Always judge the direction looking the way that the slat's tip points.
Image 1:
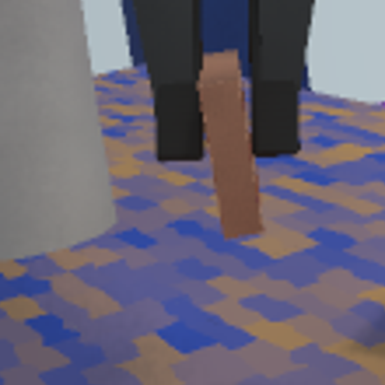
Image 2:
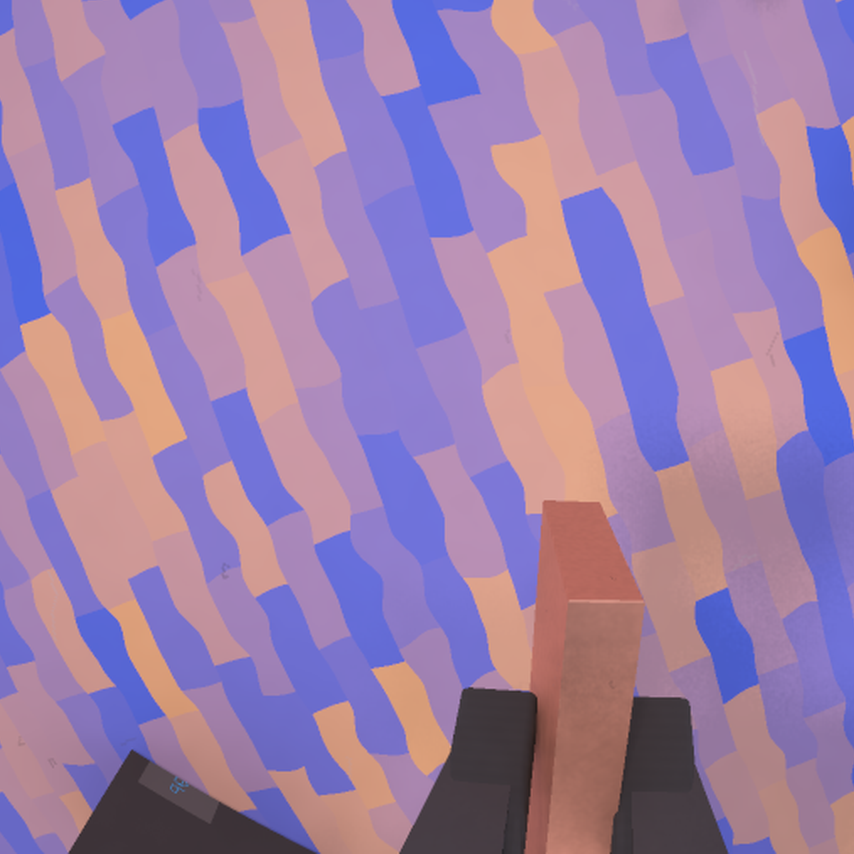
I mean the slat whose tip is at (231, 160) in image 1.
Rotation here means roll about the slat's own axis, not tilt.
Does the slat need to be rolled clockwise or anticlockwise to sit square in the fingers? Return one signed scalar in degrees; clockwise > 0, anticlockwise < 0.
-8
